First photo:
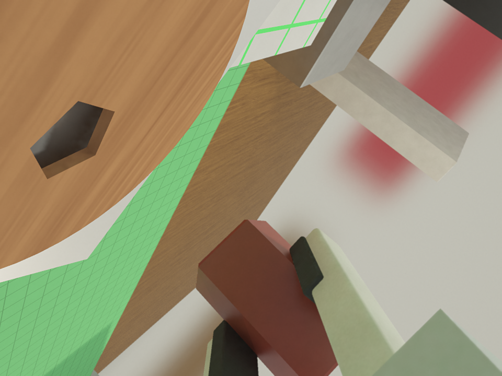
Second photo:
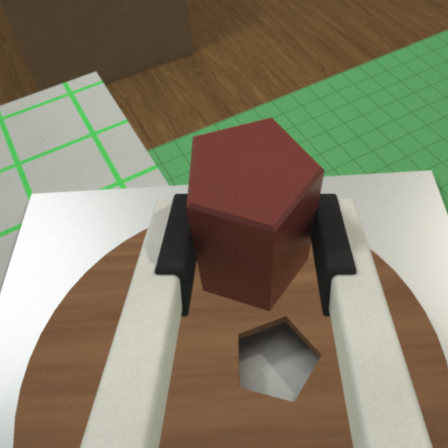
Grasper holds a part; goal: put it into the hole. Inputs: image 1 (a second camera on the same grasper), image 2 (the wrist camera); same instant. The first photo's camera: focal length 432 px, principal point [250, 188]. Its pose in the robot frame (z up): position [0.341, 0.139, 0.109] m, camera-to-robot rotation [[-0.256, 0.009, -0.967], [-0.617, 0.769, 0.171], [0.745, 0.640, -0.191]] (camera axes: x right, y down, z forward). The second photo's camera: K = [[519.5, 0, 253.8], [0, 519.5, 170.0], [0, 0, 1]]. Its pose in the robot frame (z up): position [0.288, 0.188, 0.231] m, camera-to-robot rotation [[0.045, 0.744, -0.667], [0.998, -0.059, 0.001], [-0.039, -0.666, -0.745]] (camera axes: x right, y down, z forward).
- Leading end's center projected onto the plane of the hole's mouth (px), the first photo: [91, 126]
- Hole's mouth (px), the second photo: [275, 357]

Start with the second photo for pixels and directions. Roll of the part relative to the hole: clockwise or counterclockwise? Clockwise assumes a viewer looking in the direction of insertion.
Clockwise

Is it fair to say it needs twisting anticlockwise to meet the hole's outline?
Yes

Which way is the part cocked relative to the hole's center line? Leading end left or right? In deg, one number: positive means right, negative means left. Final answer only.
-2

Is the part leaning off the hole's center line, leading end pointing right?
No
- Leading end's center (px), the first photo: [227, 249]
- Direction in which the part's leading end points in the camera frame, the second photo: [0.00, 0.59, 0.81]
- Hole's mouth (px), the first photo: [74, 139]
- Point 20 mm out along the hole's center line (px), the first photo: [111, 173]
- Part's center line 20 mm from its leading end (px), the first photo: [267, 291]
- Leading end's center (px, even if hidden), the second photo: [251, 260]

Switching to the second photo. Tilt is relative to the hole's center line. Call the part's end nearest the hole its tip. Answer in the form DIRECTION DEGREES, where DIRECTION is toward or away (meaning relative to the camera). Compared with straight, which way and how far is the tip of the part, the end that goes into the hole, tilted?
away 6

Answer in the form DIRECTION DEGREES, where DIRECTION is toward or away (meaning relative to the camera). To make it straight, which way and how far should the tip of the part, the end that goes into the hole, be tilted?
toward 6

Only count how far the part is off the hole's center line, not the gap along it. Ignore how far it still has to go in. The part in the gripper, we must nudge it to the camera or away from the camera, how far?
To the camera, 3.7 mm.

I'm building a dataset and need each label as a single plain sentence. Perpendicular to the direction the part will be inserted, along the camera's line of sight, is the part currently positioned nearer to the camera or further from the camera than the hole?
It is positioned further from the camera.
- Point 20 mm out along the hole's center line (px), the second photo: [275, 337]
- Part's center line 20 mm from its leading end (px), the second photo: [250, 229]
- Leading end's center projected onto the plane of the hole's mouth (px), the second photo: [258, 349]
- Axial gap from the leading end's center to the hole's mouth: 70.0 mm

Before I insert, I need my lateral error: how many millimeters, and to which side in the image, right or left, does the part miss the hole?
7.1 mm, left

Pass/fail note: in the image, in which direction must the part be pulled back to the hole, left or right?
Right

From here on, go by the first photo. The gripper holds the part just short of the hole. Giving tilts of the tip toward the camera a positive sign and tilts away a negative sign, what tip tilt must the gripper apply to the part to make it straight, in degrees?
+5°

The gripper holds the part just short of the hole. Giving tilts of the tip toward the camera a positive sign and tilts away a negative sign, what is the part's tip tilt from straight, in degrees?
-5°
